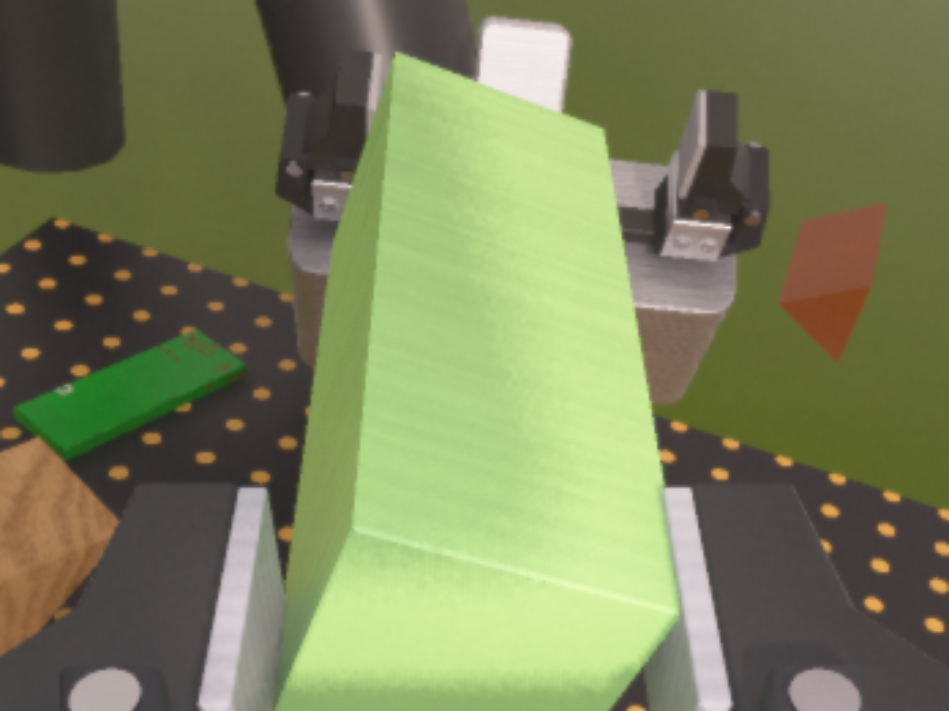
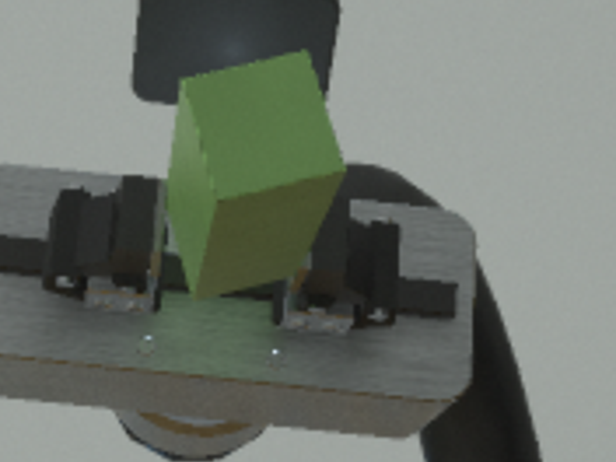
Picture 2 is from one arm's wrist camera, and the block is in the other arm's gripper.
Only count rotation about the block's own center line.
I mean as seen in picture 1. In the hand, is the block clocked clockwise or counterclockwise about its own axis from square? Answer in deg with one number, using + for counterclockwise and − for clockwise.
-21

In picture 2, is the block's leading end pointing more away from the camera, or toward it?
toward

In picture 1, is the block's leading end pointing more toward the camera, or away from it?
away

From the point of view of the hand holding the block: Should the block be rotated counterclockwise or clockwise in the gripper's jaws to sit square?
counterclockwise
